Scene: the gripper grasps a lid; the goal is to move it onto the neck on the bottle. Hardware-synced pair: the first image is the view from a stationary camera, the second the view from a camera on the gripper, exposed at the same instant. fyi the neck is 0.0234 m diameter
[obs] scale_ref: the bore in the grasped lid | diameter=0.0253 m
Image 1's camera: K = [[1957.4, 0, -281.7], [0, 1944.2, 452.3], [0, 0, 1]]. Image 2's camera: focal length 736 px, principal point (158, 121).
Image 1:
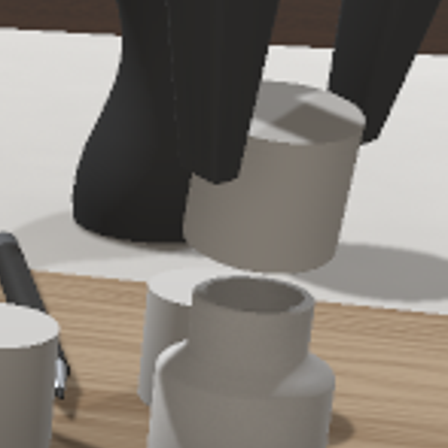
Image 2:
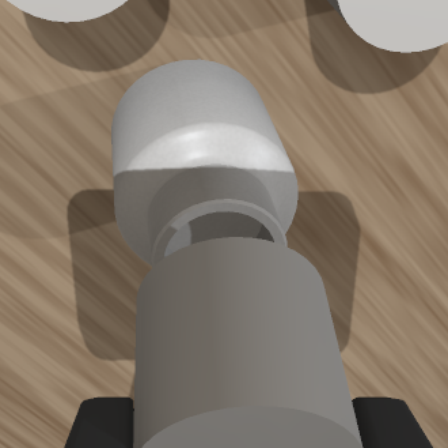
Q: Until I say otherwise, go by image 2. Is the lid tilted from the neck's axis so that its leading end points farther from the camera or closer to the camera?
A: closer
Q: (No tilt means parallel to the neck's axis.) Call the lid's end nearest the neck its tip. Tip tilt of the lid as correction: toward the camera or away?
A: As correction, the tip should be tilted 8° away from the camera.
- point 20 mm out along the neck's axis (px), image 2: (240, 344)
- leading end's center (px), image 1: (258, 239)
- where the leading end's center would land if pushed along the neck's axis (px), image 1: (252, 293)
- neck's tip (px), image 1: (254, 293)
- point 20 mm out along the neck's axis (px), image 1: (265, 196)
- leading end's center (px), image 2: (230, 302)
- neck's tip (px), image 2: (220, 258)
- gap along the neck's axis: 11 mm
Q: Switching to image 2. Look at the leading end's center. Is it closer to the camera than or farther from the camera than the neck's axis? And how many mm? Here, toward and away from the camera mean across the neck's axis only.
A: 0 mm
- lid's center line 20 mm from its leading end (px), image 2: (242, 420)
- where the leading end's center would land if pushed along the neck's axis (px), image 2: (219, 257)
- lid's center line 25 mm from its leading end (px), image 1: (282, 121)
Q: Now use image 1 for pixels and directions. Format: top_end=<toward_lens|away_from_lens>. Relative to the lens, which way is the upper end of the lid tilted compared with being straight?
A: top_end=toward_lens
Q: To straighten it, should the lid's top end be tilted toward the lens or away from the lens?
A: Away from the lens, 9 degrees.
